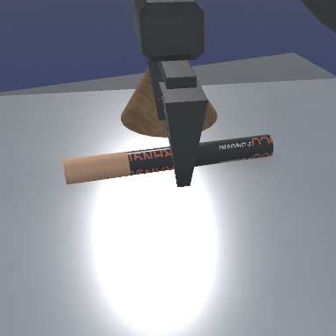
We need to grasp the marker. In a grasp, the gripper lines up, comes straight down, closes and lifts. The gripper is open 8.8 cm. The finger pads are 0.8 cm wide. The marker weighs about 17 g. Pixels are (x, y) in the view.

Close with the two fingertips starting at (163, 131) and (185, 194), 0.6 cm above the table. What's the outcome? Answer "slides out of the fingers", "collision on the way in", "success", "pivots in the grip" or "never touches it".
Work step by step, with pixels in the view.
Way in: clear.
The fingers overlap it by 1.0 cm from their tips.
Width at the pads: 1.5 cm
Once gripped, the pads press on it head-on.
Weight: about 17 g
Center of mass: (172, 157), 0.0 cm horizontally from the middle of where it's gripped
The pads can hold that.
Answer: success
